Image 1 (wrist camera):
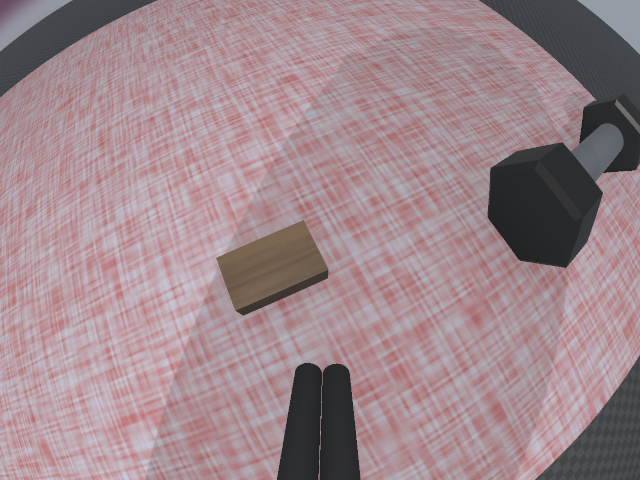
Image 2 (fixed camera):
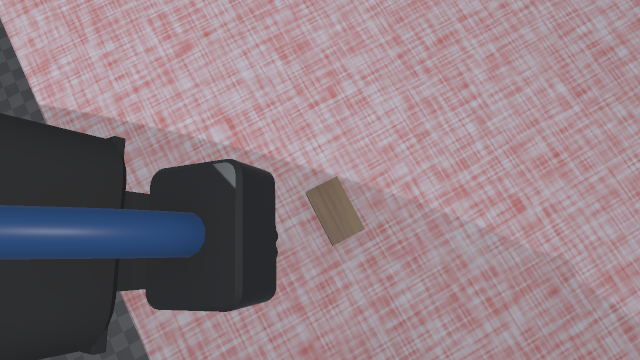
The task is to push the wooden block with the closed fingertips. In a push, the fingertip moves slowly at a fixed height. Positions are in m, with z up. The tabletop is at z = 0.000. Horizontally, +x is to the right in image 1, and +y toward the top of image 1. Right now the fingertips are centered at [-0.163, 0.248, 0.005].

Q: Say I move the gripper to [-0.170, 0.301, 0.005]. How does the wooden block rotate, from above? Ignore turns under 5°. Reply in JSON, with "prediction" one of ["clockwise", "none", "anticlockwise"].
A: {"prediction": "anticlockwise"}
